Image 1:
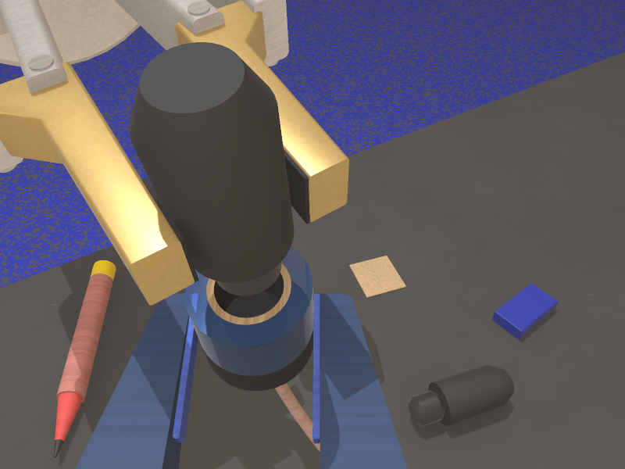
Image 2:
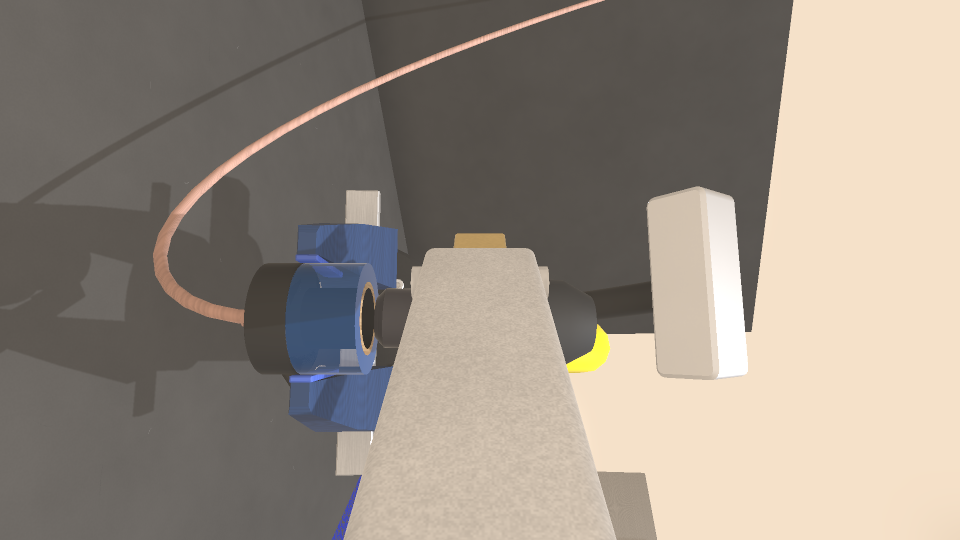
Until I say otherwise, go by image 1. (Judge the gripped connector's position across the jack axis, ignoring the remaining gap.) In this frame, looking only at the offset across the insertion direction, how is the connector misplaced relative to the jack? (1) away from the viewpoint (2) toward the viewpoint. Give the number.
1
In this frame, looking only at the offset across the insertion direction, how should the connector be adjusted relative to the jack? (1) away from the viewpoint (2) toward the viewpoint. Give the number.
2
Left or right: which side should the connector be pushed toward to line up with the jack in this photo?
left
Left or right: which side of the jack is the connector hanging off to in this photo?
right
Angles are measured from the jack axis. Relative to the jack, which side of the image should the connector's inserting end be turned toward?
Left
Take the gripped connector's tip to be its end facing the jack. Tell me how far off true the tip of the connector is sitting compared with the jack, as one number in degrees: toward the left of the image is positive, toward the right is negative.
-2°
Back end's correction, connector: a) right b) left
a
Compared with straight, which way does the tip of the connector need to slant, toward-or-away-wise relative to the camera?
Toward the camera
